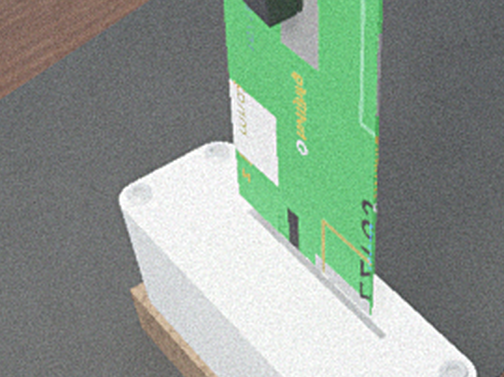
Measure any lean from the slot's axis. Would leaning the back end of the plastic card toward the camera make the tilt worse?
No
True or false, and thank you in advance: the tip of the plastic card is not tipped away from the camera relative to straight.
True
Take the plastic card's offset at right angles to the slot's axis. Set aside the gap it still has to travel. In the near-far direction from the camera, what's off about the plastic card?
It's too far from the camera.
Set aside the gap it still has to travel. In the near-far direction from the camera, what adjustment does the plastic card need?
Move it nearer the camera.
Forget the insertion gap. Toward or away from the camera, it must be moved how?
Toward the camera
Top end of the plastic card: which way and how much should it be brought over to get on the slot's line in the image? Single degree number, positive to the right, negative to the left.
-5°
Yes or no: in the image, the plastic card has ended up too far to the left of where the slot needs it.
Yes
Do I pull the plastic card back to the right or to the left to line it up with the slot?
right
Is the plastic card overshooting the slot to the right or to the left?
left
